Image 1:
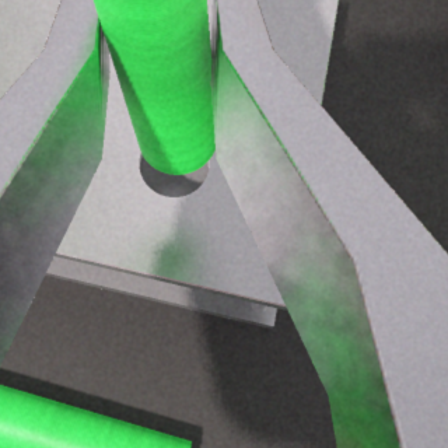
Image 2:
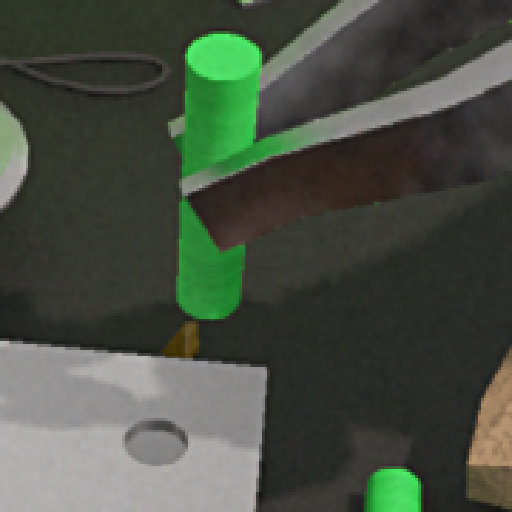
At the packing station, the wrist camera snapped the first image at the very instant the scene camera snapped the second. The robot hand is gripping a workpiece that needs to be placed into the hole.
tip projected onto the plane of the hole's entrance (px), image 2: [197, 438]

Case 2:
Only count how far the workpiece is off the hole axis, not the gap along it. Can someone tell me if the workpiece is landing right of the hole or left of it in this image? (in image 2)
It's landing right of it.

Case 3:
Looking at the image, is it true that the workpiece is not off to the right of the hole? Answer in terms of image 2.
No
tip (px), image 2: [208, 296]
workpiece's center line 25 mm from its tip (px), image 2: [212, 231]

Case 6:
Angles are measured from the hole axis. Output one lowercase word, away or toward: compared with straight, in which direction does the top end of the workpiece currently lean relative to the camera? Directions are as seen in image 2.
toward

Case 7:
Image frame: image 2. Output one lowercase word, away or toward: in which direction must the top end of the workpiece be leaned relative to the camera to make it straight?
away
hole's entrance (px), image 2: [155, 442]
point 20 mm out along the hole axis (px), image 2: [158, 396]

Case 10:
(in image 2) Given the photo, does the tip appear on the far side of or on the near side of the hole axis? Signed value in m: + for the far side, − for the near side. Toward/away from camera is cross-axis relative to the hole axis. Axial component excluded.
0.003

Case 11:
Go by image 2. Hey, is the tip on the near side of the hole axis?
no
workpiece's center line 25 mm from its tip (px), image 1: [168, 89]
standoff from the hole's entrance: 0.058 m
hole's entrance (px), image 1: [174, 163]
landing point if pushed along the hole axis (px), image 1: [175, 208]
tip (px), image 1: [178, 136]
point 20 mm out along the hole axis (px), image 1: [174, 139]

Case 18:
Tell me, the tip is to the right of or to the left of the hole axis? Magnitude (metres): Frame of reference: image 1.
0.001 m right

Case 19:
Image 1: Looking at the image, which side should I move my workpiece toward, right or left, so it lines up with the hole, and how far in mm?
Left, 1 mm
